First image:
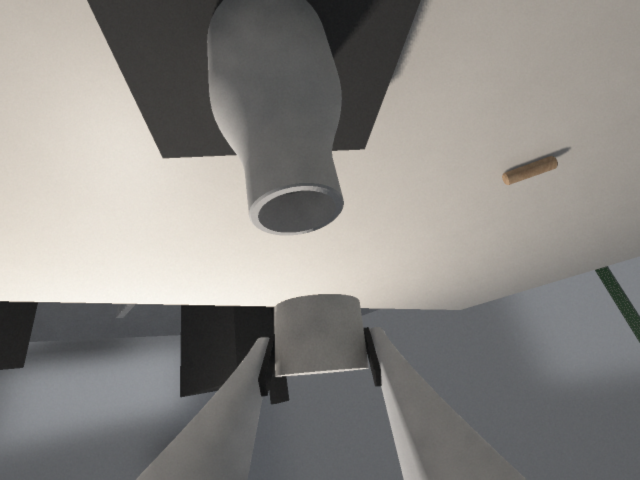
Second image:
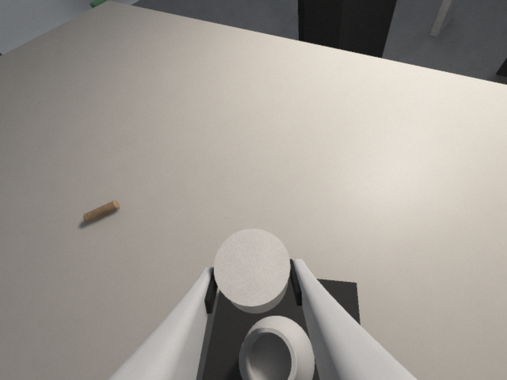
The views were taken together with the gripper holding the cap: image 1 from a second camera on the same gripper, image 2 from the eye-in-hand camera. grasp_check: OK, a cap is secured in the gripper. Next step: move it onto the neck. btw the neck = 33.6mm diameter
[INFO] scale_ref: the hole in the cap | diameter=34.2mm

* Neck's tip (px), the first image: (297,213)
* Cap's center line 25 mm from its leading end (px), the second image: (251,265)

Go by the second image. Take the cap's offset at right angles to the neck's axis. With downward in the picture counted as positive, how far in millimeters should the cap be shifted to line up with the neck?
+40 mm

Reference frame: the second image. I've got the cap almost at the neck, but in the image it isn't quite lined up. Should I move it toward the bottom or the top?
bottom
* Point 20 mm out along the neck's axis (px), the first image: (307,266)
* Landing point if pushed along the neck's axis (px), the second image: (261,286)
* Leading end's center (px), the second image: (255,277)
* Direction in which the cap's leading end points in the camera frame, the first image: [-0.08, -0.90, 0.43]
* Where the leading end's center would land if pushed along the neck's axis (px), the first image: (308,256)
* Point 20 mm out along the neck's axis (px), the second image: (261,362)
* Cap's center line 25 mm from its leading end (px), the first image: (321,366)
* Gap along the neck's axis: 24 mm
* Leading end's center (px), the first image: (317,305)
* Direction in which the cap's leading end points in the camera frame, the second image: [0.08, 0.55, 0.83]
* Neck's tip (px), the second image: (267,360)

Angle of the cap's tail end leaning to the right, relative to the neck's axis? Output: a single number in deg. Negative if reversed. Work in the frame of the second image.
6

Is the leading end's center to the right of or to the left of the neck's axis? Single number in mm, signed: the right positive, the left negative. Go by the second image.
-2

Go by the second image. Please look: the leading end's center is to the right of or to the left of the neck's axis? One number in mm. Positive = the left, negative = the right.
2

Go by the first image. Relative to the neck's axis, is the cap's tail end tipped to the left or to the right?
Left

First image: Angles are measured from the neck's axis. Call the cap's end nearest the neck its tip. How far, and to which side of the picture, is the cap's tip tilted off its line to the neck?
6° to the right

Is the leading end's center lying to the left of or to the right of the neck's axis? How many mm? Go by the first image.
Right, 1 mm
